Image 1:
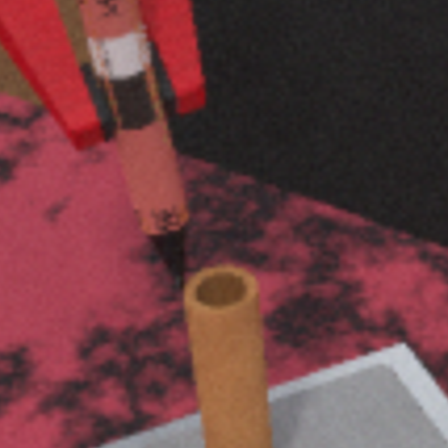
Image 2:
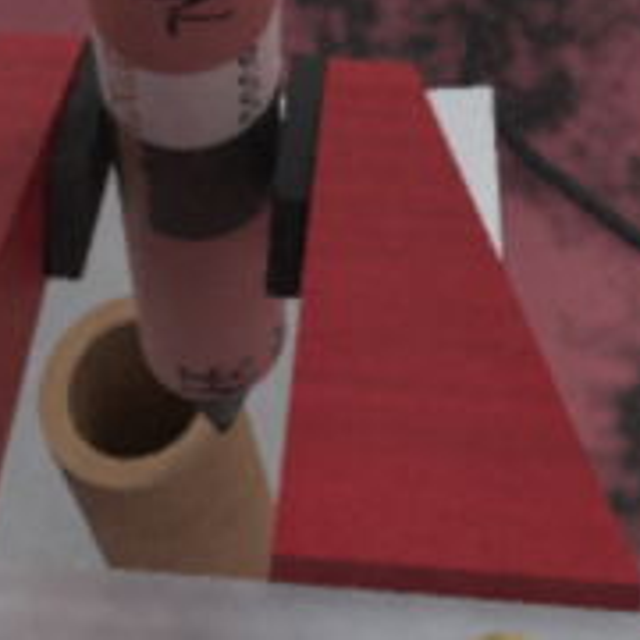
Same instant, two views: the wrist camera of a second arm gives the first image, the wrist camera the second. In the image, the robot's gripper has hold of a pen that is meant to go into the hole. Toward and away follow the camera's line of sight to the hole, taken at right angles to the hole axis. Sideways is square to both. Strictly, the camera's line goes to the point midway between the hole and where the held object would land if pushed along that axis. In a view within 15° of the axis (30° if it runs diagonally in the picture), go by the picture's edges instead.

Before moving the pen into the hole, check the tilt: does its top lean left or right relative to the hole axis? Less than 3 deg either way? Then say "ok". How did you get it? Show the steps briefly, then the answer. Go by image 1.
Bottom at (182, 289)
50 mm back along its center line: (130, 91)
If it were straight, that would be at (156, 86)
The difference has a component of 26.1 px left
At about 5.26 px/mm, that's 26.1 / 5.26 = 5.0 mm
Its top leans asin(5.0 / 50) = 6° that way, so its bottom points right
=> Left

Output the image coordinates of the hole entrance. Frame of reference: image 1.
(220, 289)

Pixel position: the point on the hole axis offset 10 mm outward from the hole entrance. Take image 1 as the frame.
(216, 251)

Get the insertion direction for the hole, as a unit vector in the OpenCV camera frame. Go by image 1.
[0.00, 0.72, 0.69]

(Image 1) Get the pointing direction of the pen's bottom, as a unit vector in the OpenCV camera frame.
[0.10, 0.70, 0.70]

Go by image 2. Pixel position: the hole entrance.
(135, 387)

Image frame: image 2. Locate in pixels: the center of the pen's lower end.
(223, 426)

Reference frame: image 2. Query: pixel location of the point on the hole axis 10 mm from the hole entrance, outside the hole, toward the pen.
(114, 333)

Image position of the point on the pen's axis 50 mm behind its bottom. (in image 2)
(194, 117)

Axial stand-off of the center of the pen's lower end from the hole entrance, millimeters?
0.2 mm

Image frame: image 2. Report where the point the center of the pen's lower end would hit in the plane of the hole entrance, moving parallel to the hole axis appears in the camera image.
(223, 427)

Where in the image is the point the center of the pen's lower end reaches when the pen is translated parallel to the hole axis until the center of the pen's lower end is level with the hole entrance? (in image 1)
(182, 290)

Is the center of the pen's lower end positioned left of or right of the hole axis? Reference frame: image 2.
Right
